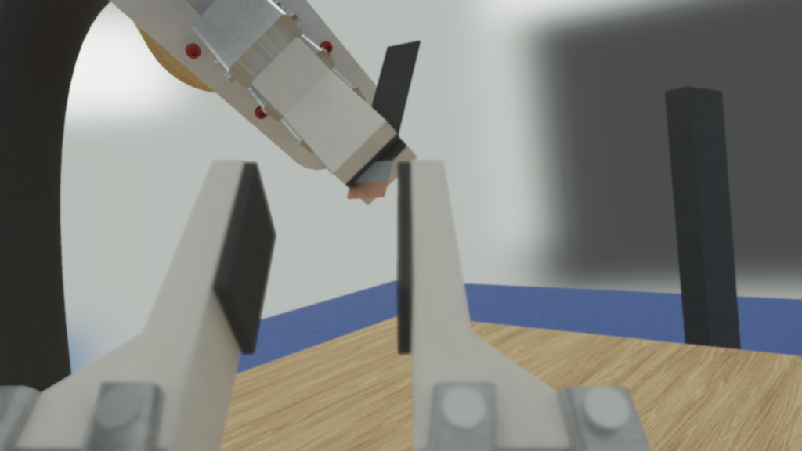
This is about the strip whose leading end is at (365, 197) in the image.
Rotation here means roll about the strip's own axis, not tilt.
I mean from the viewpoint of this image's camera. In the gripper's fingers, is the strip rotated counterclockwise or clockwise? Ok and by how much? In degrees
clockwise, 4°

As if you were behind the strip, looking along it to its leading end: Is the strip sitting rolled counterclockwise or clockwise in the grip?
counterclockwise

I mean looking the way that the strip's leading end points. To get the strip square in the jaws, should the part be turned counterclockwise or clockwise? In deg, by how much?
clockwise, 4°
